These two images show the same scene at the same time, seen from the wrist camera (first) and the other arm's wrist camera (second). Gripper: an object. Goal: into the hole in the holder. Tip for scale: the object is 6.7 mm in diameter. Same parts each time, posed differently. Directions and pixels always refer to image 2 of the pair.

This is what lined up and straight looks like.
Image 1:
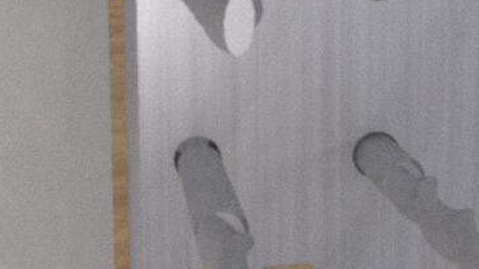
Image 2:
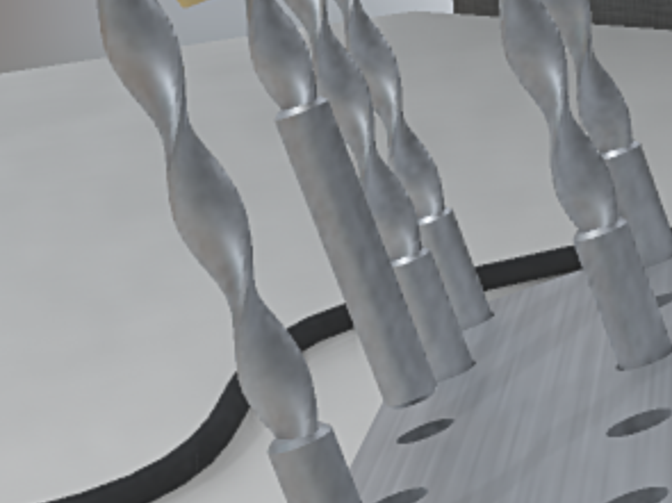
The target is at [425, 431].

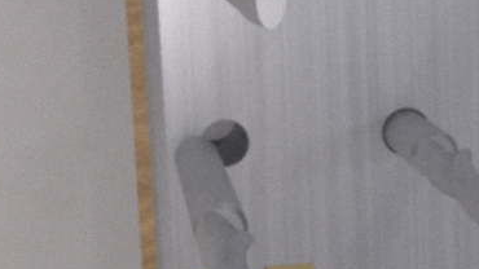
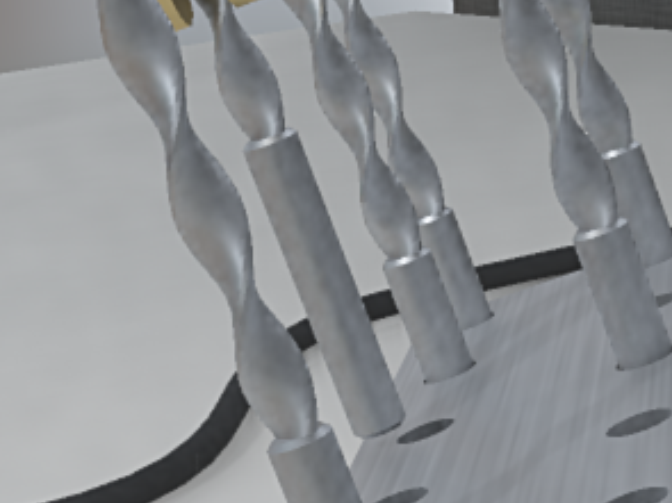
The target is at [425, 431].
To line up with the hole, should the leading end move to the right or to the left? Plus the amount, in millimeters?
4.8 mm right

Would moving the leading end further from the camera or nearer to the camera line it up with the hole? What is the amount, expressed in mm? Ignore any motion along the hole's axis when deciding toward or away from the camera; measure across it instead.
0.3 mm further
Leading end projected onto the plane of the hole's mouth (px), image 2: [388, 446]

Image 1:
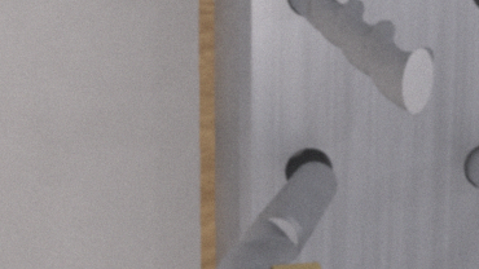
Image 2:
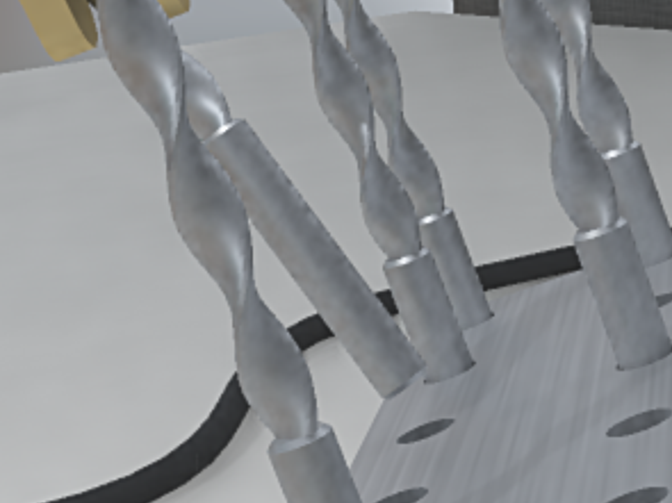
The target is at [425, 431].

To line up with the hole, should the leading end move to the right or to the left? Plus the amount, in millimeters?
0.0 mm

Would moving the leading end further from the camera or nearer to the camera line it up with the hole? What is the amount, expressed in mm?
0.2 mm further
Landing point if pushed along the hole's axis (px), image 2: [425, 431]

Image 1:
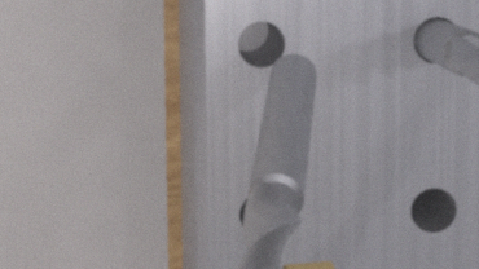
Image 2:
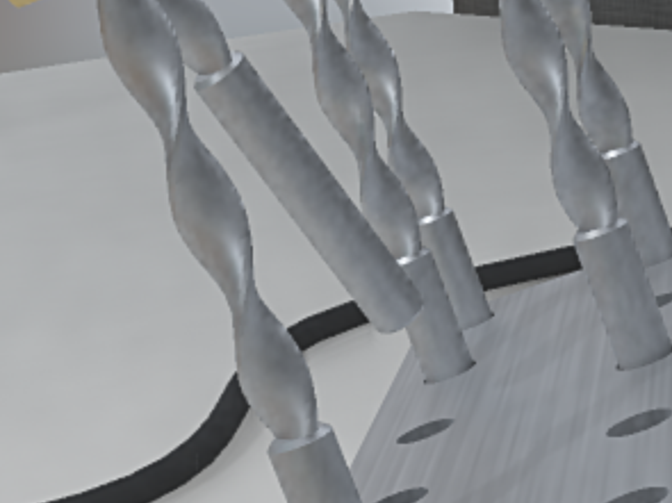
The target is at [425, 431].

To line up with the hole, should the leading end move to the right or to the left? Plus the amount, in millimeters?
2.4 mm left

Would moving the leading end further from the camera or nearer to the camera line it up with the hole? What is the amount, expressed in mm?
3.1 mm further
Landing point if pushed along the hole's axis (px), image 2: [446, 429]

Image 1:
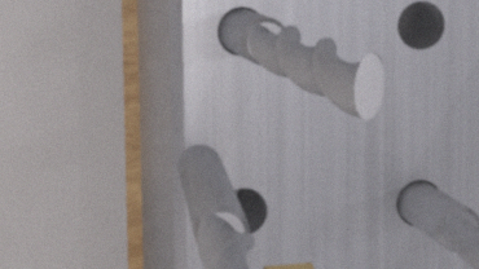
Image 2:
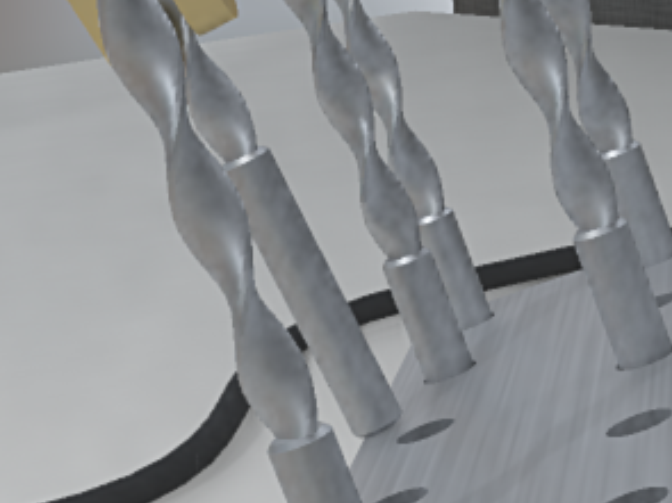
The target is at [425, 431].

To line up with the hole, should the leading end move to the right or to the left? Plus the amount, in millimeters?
4.9 mm right

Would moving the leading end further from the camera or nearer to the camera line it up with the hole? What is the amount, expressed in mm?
8.9 mm nearer
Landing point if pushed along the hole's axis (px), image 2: [381, 430]

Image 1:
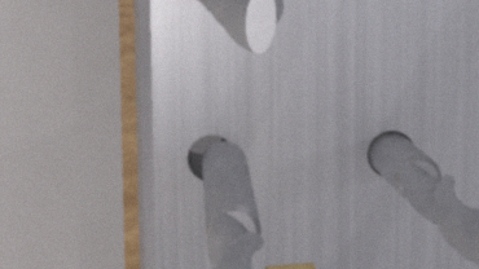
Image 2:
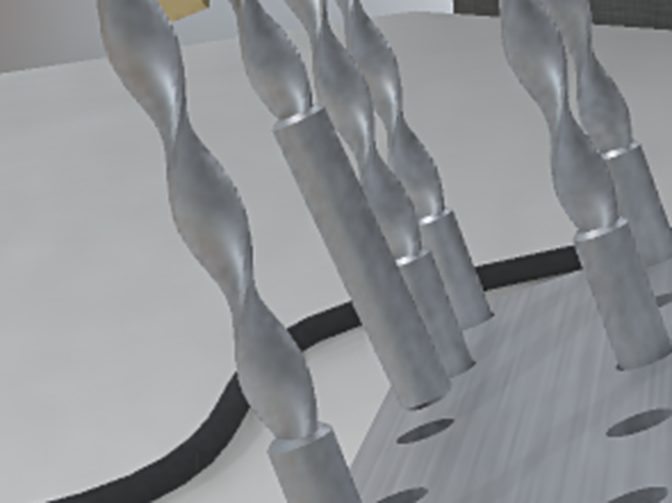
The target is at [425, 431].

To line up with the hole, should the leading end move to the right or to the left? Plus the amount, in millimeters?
1.7 mm left

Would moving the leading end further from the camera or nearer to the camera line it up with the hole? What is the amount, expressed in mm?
0.2 mm further
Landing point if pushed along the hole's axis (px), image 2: [438, 426]
